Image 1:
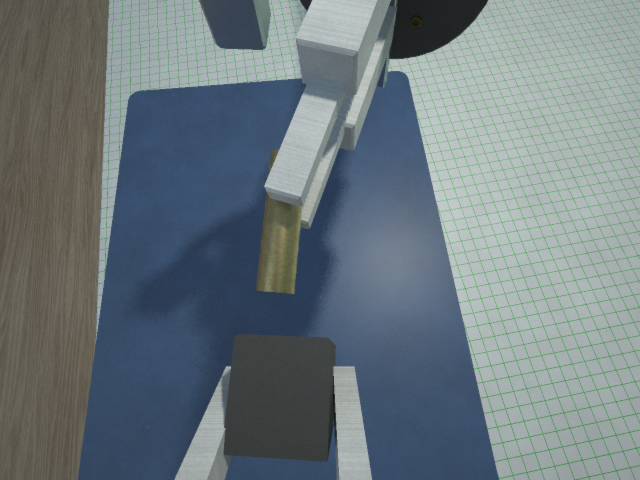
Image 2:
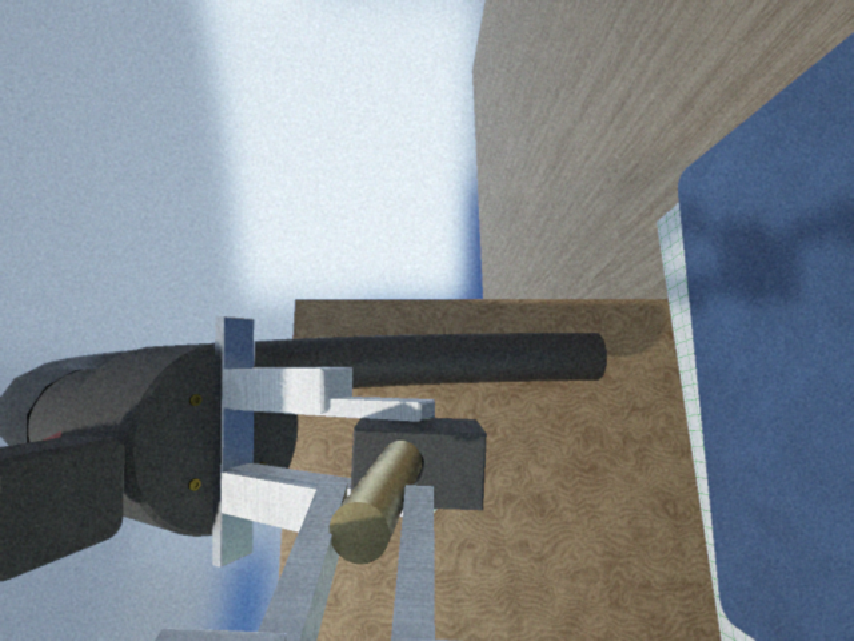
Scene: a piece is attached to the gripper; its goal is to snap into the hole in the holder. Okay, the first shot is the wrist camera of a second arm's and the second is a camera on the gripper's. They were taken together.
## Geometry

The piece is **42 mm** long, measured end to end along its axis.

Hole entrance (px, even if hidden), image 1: [288, 338]
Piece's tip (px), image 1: [275, 292]
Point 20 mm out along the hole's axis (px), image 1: [293, 269]
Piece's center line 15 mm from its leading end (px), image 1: [280, 241]
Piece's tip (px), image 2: [401, 461]
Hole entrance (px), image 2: [404, 466]
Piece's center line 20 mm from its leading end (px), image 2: [385, 488]
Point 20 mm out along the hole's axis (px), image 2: [402, 487]
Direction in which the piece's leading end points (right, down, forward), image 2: [0.12, -0.02, 0.99]
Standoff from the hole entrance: 13 mm
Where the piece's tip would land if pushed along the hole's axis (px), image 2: [403, 449]
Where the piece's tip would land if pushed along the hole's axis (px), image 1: [271, 337]
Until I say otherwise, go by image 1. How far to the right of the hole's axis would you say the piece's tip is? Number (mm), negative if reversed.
-5
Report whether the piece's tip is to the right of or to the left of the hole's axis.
Left
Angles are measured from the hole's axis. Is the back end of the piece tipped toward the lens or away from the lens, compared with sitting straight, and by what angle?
Toward the lens, 9°
